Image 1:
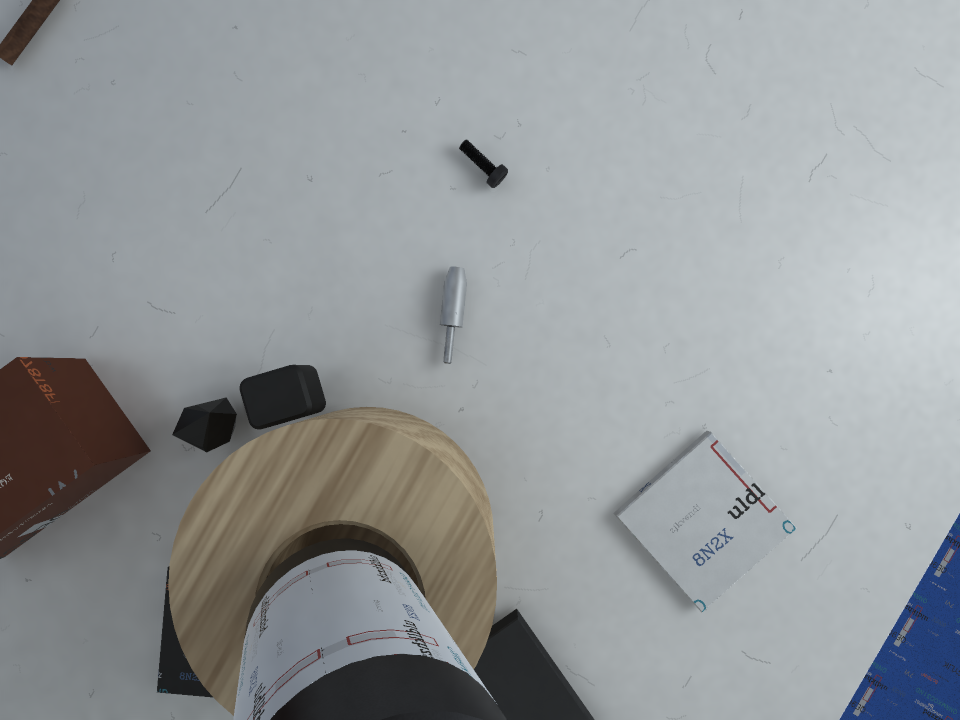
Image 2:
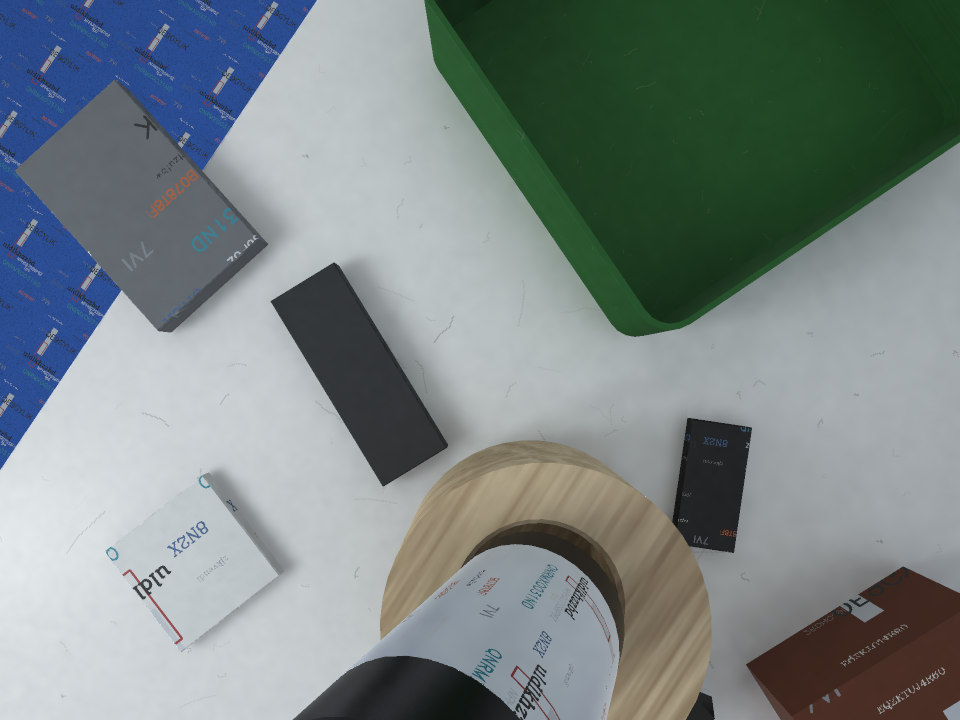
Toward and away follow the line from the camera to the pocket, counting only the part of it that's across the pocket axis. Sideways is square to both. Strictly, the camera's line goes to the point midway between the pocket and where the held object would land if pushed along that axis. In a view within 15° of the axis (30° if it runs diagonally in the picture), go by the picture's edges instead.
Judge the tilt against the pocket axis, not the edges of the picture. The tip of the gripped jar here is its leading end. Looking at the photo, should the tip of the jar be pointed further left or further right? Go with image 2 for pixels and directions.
It should be pointed further left.
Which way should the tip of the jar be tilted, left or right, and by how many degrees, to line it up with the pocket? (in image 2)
Left, 20 degrees
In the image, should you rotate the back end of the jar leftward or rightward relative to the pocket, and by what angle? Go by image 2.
Rightward, 20°
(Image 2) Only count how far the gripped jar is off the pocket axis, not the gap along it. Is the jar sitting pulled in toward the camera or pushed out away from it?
Pulled in toward the camera, 1 mm.
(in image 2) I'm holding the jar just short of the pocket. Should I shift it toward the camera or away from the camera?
I should shift it away from the camera.
